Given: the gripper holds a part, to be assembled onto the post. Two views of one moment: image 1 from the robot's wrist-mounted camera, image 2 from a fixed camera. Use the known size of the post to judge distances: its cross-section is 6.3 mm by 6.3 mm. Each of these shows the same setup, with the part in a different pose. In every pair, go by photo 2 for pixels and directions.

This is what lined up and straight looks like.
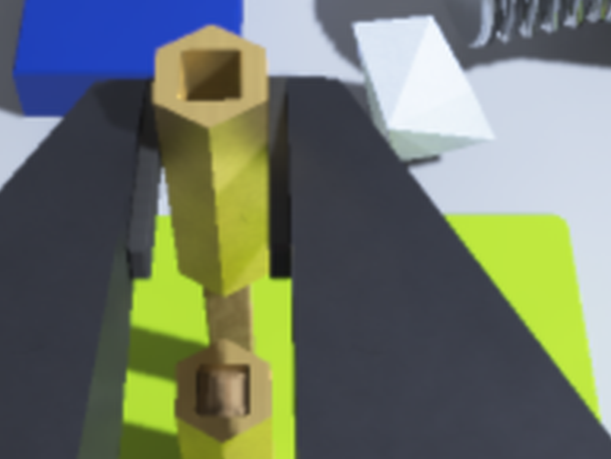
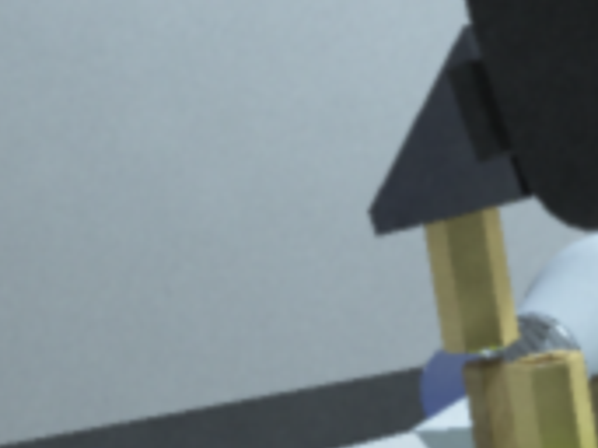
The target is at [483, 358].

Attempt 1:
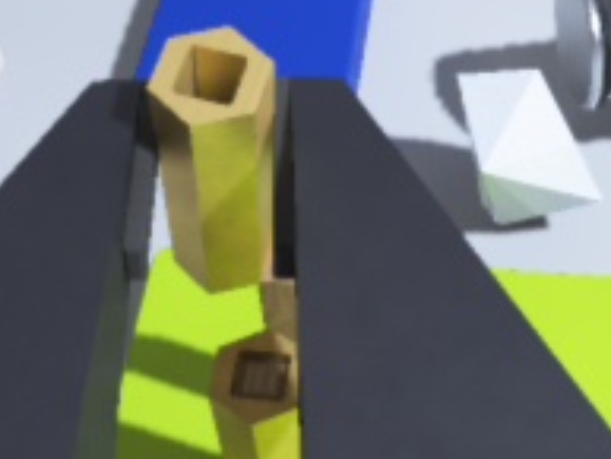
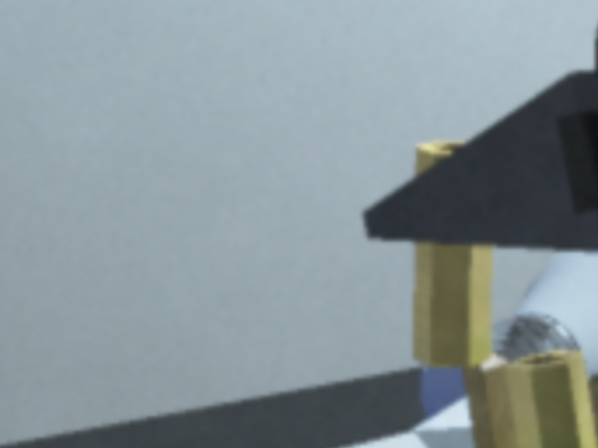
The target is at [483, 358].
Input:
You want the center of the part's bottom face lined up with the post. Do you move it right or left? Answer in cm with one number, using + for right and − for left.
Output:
0.6
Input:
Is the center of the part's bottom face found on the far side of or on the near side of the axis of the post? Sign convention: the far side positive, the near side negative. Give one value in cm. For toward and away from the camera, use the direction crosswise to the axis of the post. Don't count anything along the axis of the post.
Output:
-0.5
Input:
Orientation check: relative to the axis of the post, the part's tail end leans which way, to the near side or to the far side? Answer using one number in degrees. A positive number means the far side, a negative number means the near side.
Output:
-4
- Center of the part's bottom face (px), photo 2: [451, 359]
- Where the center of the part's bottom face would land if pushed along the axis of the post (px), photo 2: [453, 368]

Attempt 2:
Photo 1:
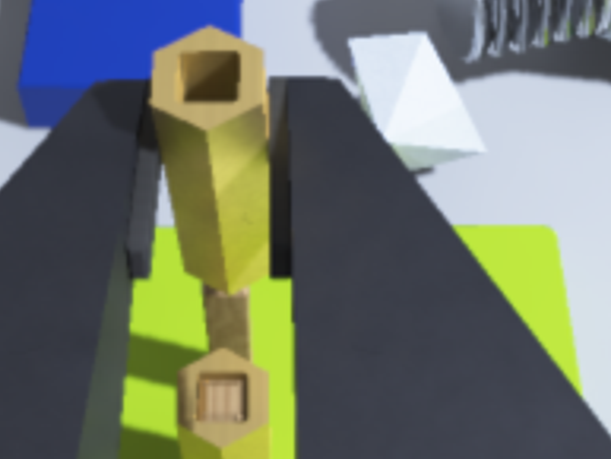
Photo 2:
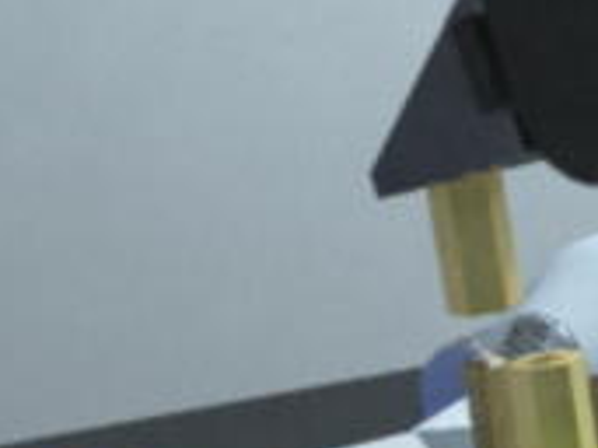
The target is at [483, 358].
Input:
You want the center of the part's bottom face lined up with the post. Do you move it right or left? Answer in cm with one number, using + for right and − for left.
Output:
-0.2
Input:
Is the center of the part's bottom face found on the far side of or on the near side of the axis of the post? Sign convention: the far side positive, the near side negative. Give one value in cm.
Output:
-0.1
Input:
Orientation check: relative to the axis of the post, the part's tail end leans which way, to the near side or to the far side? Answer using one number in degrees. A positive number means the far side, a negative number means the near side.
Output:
-1
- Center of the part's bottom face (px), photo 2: [485, 309]
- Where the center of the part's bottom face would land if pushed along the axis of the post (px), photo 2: [493, 357]

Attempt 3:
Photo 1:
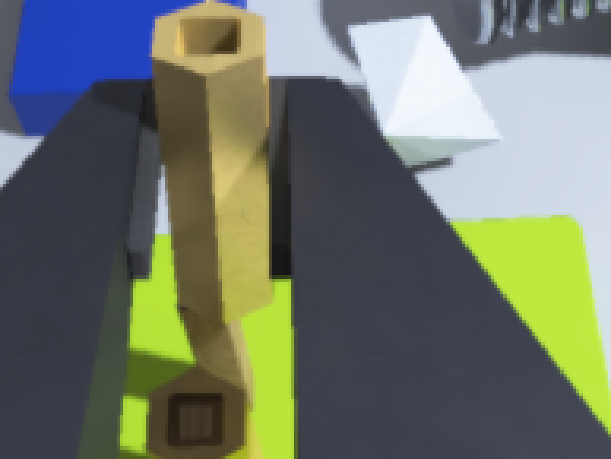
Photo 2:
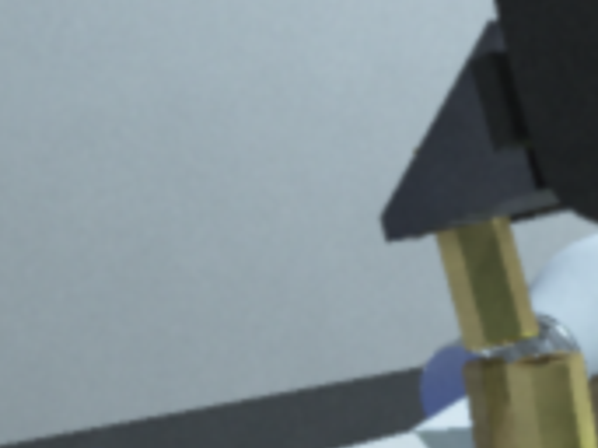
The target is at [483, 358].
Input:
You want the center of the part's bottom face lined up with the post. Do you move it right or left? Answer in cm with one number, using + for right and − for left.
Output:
-0.4
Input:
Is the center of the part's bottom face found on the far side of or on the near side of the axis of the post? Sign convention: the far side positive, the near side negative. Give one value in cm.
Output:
0.1
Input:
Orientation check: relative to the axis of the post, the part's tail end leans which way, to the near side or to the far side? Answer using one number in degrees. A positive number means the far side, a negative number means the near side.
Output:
15
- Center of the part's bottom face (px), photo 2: [503, 343]
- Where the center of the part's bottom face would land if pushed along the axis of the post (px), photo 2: [504, 353]

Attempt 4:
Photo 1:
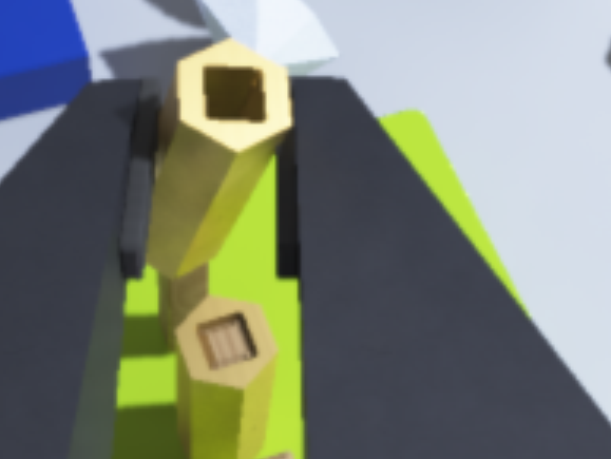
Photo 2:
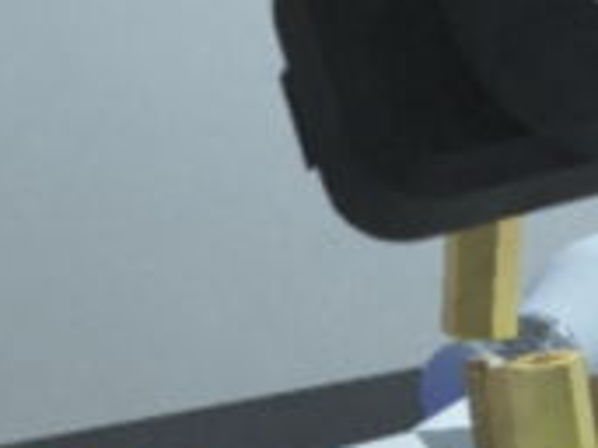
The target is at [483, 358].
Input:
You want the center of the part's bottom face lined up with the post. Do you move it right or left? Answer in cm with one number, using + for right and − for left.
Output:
0.0
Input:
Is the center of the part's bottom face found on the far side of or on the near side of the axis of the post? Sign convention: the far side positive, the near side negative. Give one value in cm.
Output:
-0.4
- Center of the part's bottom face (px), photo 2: [478, 334]
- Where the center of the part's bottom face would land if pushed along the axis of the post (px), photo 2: [482, 362]
